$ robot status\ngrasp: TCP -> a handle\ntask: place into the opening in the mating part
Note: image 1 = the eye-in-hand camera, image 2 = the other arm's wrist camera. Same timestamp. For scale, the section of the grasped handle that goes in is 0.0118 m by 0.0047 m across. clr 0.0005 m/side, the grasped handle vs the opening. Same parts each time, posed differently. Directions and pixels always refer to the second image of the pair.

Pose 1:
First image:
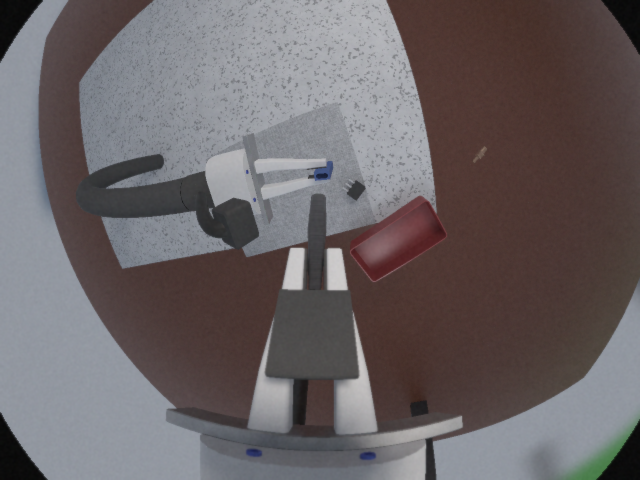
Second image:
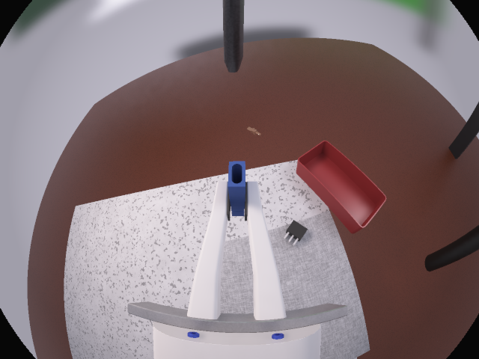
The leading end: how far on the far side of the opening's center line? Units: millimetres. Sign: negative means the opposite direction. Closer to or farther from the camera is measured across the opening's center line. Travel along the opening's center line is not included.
3.7
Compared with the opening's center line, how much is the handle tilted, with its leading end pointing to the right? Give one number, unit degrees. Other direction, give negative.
-1
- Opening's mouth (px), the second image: x=236, y=173
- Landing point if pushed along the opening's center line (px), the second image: x=237, y=167

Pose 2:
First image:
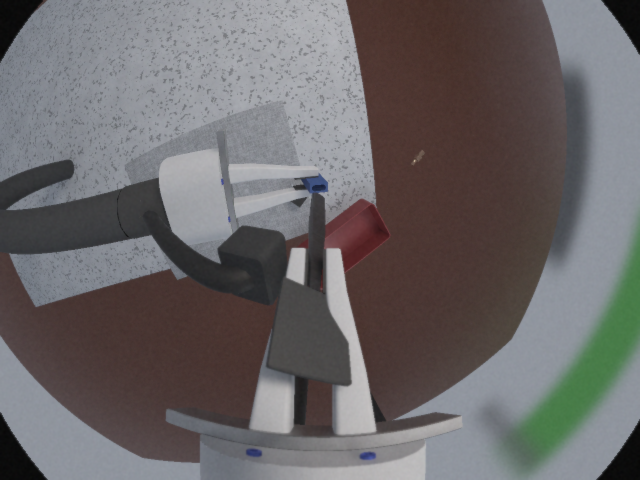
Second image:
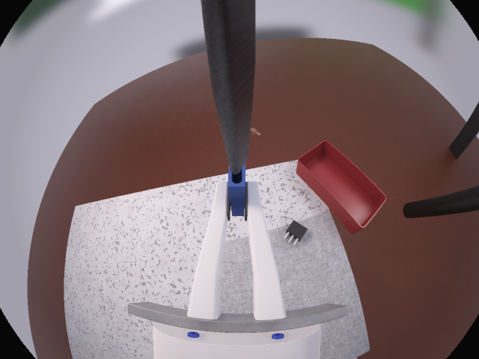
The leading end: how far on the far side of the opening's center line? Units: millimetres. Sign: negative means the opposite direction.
-4.0
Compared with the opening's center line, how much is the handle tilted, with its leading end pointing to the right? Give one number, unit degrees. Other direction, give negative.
1
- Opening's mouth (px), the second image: x=236, y=173
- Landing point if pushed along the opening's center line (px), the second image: x=239, y=179

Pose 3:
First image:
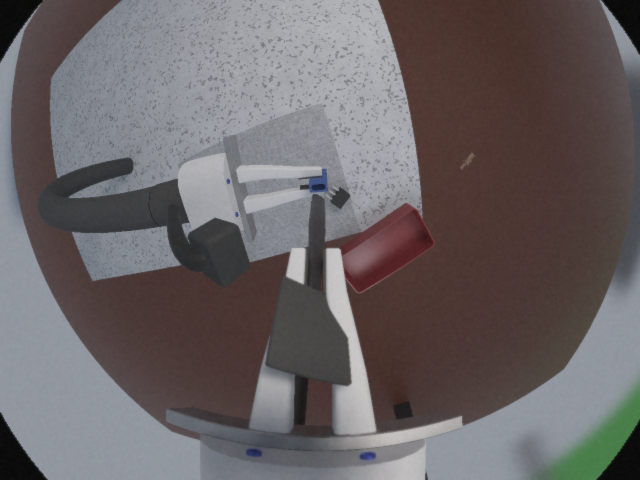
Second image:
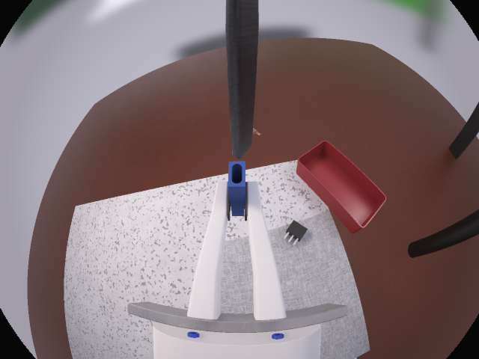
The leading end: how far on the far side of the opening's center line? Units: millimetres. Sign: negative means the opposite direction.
0.1
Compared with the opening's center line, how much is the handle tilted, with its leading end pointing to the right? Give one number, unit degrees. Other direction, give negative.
0
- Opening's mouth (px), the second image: x=236, y=173
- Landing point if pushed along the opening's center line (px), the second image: x=242, y=173

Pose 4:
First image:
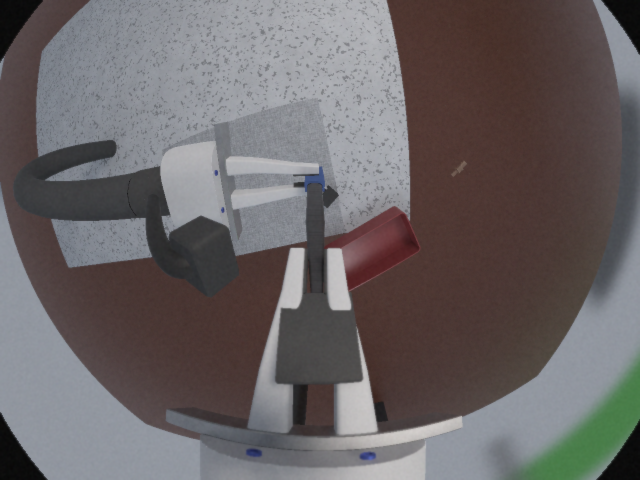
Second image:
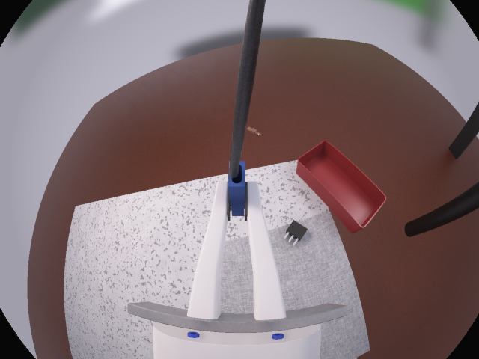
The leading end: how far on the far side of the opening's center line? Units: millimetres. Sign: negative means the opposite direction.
0.0
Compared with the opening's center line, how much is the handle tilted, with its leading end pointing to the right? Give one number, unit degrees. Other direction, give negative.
-6
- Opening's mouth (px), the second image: x=236, y=173
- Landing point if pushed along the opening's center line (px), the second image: x=233, y=173

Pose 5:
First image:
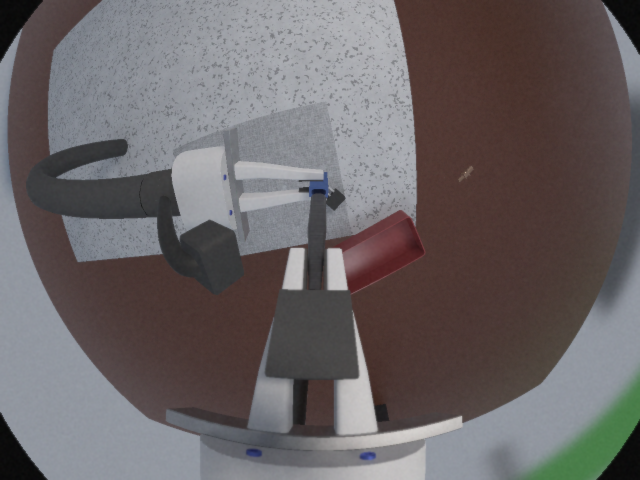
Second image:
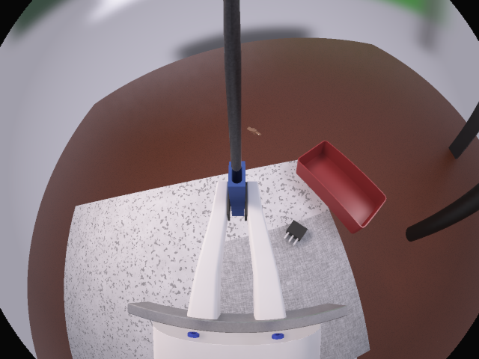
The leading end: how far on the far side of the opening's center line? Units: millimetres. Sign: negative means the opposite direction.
0.0
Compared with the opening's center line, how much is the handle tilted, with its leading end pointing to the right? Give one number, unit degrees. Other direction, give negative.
0
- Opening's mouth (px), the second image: x=236, y=173
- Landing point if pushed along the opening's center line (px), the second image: x=236, y=173
